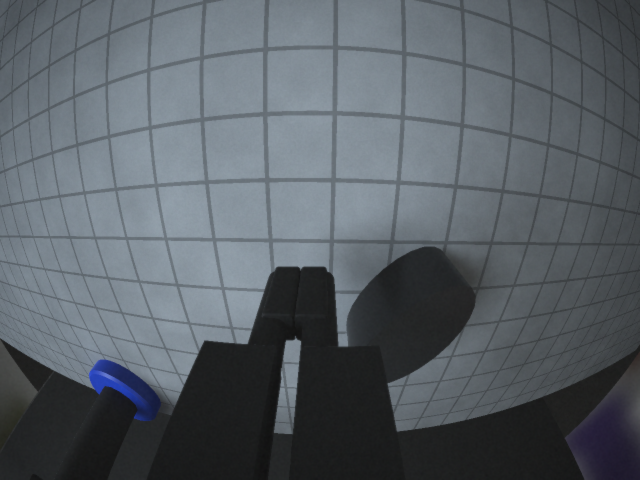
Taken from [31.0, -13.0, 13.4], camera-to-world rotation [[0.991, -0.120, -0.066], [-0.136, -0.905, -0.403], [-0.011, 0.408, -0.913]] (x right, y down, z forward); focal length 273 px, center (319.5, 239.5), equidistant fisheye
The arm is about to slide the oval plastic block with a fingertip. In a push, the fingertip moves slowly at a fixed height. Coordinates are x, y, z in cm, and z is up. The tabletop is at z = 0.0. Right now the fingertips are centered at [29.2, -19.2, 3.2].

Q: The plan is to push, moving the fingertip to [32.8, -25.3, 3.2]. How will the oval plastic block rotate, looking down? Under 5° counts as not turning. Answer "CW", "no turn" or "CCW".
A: CCW

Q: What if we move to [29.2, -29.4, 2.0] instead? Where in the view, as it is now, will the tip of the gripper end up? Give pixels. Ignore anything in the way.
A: [328, 389]
